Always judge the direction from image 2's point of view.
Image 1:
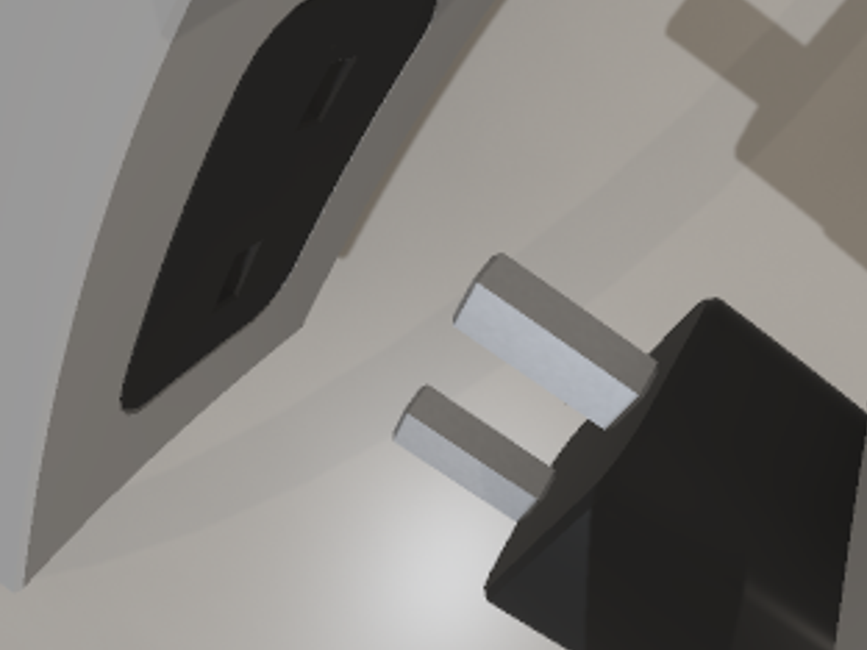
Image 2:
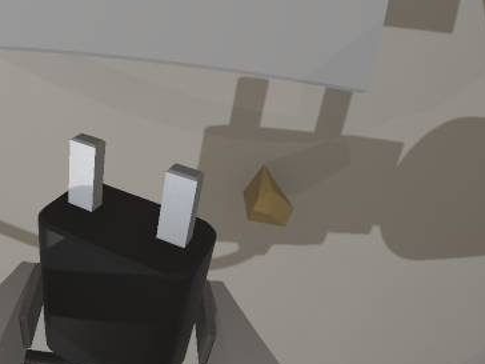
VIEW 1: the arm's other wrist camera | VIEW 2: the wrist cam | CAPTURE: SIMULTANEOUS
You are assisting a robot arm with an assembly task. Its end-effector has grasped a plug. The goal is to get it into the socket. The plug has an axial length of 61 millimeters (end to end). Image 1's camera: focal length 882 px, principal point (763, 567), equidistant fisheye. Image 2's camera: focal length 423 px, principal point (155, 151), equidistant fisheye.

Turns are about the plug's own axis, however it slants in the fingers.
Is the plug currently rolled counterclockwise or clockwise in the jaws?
clockwise

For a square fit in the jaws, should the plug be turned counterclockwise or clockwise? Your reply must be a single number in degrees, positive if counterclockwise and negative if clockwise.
25.7

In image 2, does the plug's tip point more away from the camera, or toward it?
toward
